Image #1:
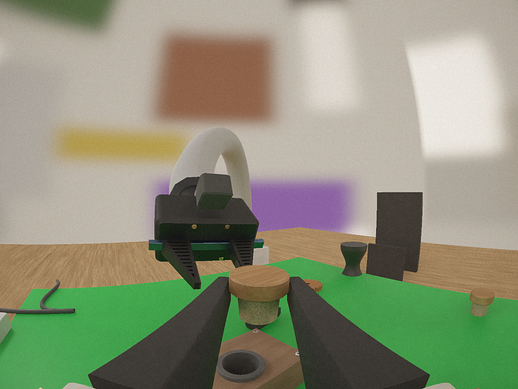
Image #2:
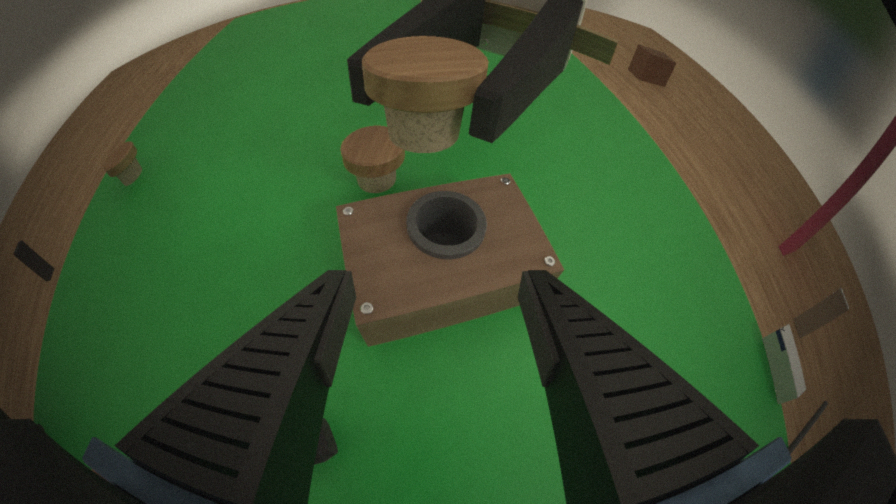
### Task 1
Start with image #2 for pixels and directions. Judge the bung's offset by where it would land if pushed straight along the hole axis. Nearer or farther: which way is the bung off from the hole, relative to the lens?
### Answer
Farther

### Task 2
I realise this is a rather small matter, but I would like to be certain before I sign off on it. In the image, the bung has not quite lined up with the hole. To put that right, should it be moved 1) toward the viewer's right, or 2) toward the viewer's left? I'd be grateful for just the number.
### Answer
1

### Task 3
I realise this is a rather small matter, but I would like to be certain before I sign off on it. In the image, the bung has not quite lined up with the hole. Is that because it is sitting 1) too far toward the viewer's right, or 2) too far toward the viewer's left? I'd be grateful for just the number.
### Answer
2

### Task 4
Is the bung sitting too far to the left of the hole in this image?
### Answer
Yes
